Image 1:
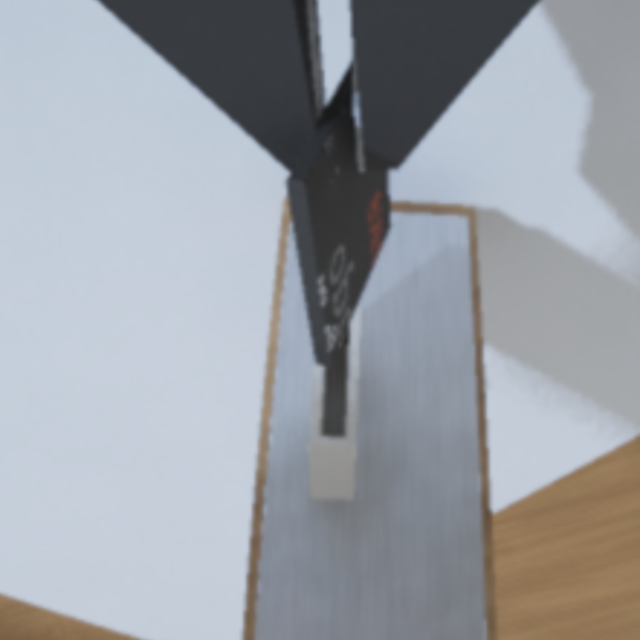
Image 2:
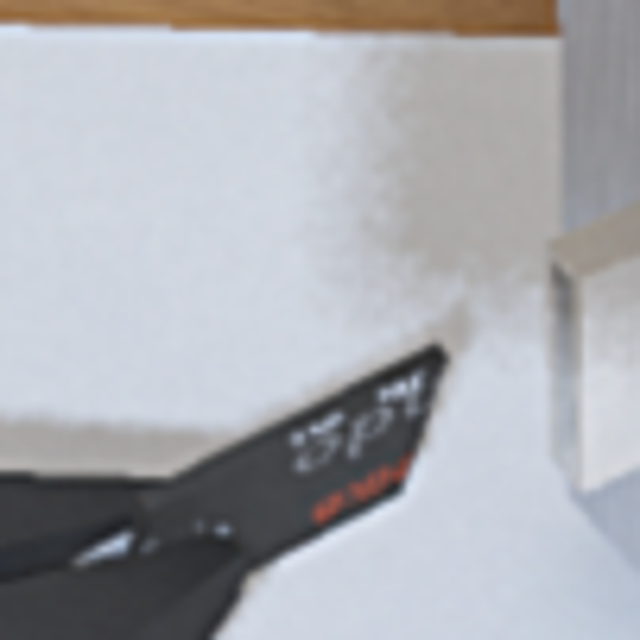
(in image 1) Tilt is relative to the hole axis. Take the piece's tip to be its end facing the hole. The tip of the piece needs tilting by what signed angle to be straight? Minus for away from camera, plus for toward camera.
+3°
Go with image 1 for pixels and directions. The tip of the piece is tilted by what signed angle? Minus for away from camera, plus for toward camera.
-3°
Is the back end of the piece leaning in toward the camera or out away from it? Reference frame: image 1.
toward
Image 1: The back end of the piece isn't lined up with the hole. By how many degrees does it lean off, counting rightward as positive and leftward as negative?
-5°
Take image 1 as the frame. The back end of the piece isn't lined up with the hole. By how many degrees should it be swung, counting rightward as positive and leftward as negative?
+5°
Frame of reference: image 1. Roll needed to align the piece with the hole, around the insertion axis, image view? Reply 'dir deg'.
ccw 17
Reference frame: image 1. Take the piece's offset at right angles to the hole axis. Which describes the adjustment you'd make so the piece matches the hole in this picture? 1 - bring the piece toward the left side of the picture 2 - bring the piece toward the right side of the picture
1
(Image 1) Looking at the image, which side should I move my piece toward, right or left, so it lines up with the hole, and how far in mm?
Left, 2.2 mm
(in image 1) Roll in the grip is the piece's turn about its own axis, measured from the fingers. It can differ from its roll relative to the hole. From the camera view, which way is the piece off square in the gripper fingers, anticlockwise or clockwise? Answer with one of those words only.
clockwise
